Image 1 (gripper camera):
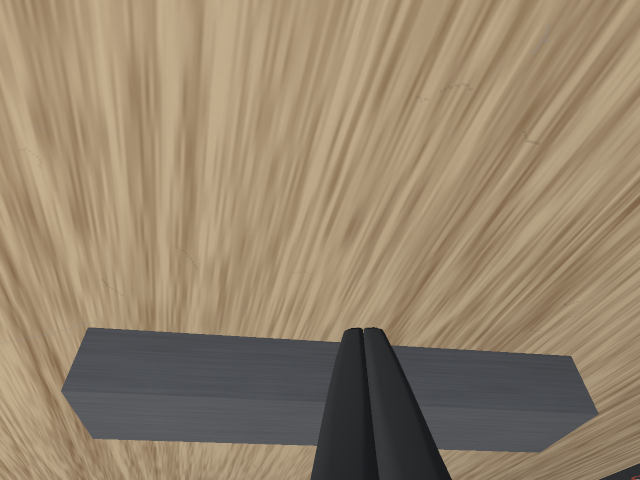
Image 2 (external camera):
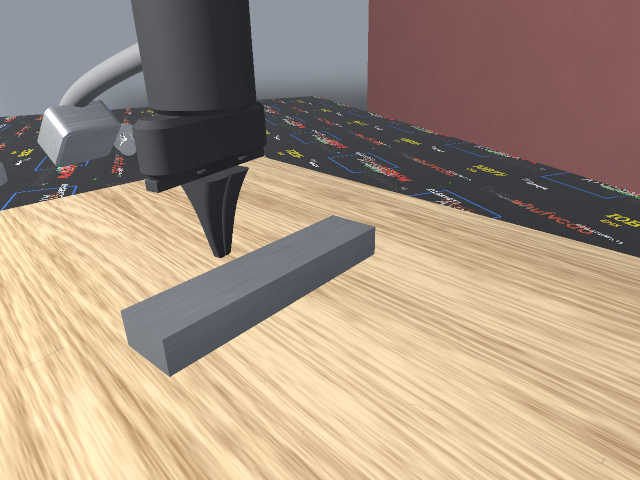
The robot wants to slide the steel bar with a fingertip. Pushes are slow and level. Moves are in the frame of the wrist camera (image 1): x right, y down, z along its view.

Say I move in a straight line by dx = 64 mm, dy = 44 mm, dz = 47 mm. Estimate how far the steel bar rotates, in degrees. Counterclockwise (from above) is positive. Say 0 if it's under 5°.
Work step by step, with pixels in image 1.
The push goes from [362, 332] to [520, 421].
In image 1, it goes mostly right.
The center of mass is at [337, 396]. Projected to the push's height, it's at [337, 401].
The push's line passes above the center of mass.
Pushing right, above the center of mass, turns it clockwise.
Answer: -17
